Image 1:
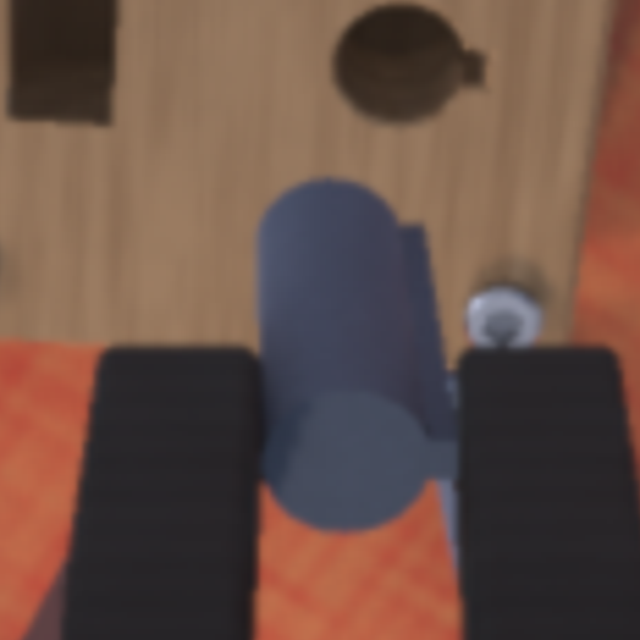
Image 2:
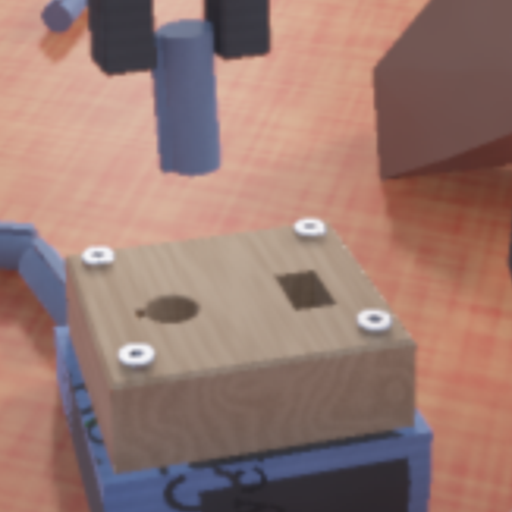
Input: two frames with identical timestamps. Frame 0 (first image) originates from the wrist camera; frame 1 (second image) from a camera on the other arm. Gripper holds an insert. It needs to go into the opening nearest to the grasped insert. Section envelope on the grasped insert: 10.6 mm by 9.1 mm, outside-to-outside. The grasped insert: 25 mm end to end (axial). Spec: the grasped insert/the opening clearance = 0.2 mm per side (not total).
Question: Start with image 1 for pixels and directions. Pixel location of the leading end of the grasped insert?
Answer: (328, 242)
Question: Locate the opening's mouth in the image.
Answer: (400, 64)
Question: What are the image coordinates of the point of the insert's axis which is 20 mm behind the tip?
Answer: (343, 416)
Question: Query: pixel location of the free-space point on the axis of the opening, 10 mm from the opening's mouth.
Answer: (403, 125)
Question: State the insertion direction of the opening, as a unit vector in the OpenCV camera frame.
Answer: [-0.01, -0.41, 0.91]
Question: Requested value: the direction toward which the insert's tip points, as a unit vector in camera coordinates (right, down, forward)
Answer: [-0.05, -0.42, 0.91]
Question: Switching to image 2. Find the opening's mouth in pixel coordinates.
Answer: (171, 308)
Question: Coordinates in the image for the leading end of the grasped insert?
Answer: (195, 164)
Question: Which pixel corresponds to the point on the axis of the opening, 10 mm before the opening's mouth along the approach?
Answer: (169, 257)
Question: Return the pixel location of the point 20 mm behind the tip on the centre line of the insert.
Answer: (186, 54)
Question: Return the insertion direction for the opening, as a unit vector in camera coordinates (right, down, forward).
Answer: [0.03, 0.95, 0.32]
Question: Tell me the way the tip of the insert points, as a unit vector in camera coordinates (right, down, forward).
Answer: [0.08, 0.94, 0.33]
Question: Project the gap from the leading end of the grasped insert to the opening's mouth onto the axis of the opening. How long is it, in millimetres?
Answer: 26.4 mm
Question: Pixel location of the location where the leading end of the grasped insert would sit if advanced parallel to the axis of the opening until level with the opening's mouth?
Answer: (198, 303)
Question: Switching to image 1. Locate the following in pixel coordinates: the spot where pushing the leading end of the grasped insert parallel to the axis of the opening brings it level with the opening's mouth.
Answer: (330, 66)
